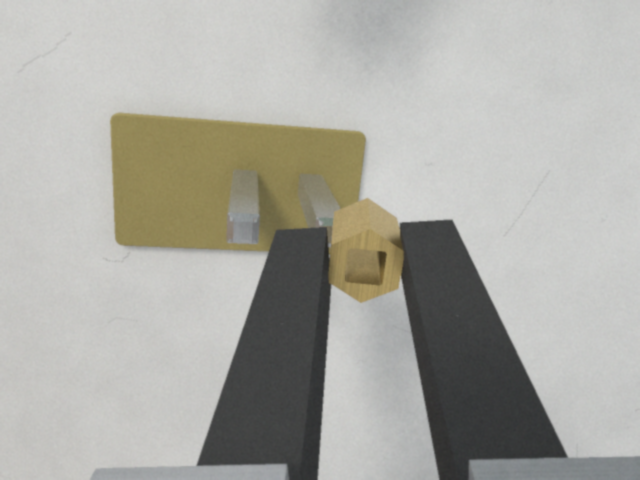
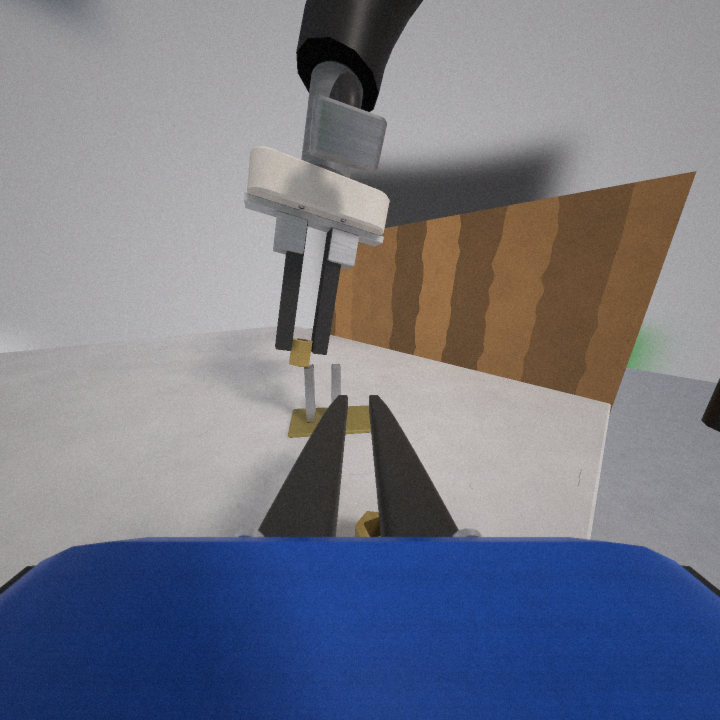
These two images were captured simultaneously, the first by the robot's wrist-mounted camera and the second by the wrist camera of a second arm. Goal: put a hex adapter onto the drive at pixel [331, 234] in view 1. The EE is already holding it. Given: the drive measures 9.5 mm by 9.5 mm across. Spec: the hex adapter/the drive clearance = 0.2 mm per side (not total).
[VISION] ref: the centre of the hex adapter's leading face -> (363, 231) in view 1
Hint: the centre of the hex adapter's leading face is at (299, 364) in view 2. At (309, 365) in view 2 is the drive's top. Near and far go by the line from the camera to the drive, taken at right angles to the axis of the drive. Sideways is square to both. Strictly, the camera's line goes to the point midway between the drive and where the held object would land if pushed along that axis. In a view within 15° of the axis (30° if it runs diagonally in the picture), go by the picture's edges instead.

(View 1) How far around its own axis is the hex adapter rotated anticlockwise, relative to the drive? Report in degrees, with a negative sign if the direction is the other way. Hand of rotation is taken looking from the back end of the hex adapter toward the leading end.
1

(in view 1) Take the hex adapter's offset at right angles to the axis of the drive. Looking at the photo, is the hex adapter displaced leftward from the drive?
No

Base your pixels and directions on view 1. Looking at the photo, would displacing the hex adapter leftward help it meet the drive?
Yes

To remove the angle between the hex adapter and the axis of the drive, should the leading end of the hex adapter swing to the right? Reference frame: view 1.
no

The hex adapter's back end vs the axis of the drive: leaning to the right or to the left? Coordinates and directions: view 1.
left
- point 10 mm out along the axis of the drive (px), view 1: (336, 246)
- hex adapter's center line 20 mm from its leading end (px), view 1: (365, 260)
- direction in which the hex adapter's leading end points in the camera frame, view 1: [0.05, -0.40, 0.91]
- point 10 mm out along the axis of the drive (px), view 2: (308, 355)
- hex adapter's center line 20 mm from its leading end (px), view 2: (301, 344)
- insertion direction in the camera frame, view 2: [-0.02, 0.96, 0.30]
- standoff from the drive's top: 2.1 mm
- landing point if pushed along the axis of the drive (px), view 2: (299, 366)
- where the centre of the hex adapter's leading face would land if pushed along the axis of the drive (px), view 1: (362, 228)

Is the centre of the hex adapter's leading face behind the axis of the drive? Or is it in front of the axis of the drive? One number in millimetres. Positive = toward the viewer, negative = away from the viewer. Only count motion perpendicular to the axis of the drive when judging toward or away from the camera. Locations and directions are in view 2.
1.8

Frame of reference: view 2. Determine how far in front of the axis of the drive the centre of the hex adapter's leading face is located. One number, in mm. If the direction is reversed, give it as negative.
1.8
